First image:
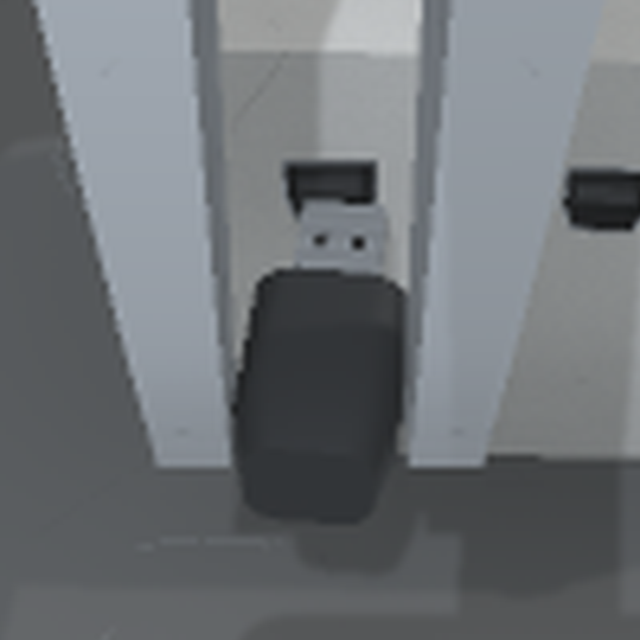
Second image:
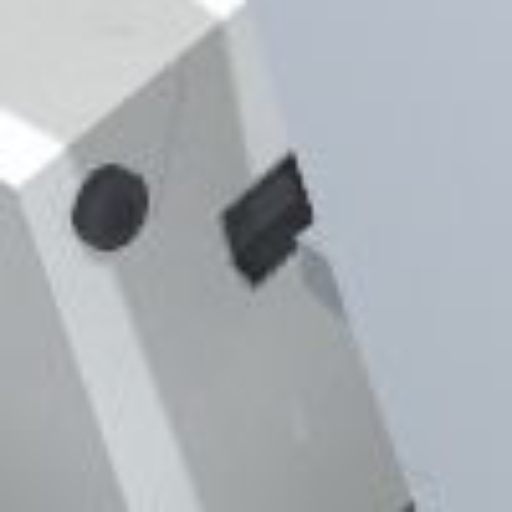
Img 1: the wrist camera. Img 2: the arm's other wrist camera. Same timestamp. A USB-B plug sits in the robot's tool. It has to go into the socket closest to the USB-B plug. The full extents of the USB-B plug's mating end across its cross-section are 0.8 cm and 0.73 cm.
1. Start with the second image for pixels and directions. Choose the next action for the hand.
Swing the USB-B plug's tail end 4 degrees toward the top of the picture and 3 degrees away from the viewer, pivoting on its leading end. Move the USB-B plug 0.8 mm toward the bottom of the picture and 1.6 mm toward the viewer. Then slide it straight in.
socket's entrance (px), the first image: [330, 192]
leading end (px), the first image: [345, 229]
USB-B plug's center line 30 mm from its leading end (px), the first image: [311, 463]
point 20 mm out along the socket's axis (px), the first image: [326, 334]
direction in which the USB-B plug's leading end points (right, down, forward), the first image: [0.11, -0.84, 0.53]
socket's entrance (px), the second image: [273, 220]
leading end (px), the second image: [340, 243]
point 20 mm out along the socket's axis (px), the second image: [501, 344]
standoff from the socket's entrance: 4.7 mm
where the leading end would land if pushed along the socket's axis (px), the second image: [289, 215]
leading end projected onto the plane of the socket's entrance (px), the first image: [345, 198]
